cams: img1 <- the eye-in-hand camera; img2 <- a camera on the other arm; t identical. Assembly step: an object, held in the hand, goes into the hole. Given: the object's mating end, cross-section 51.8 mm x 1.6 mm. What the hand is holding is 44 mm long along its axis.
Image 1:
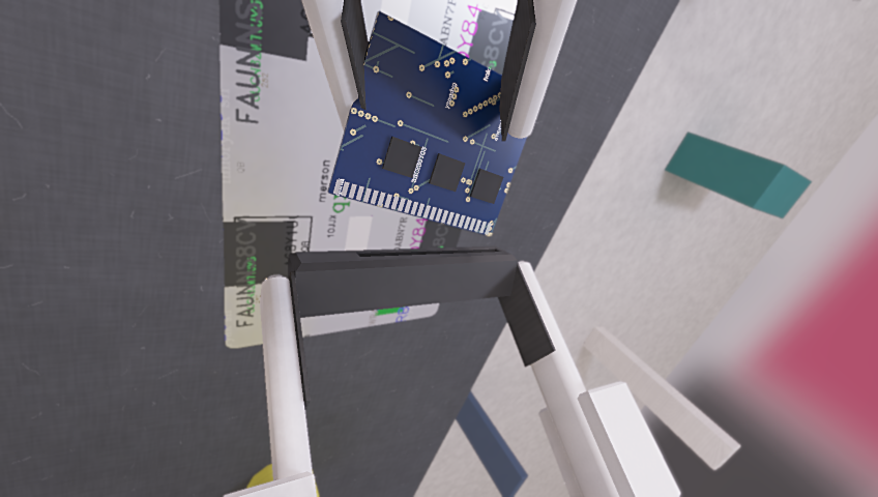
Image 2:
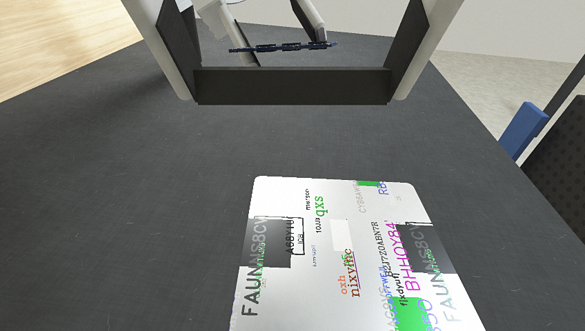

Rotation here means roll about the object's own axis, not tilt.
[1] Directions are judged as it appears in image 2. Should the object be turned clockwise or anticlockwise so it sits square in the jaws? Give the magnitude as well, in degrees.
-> 26 degrees anticlockwise
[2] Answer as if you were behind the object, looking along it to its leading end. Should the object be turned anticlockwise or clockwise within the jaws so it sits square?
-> Clockwise
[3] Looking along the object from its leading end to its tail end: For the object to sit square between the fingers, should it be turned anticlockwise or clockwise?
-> Anticlockwise
